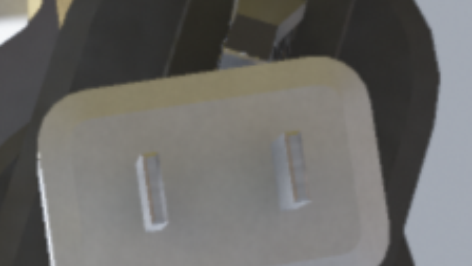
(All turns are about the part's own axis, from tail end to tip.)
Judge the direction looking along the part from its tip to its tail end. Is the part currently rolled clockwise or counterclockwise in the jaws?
counterclockwise
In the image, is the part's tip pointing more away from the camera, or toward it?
toward
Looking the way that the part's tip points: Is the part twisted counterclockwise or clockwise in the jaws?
clockwise
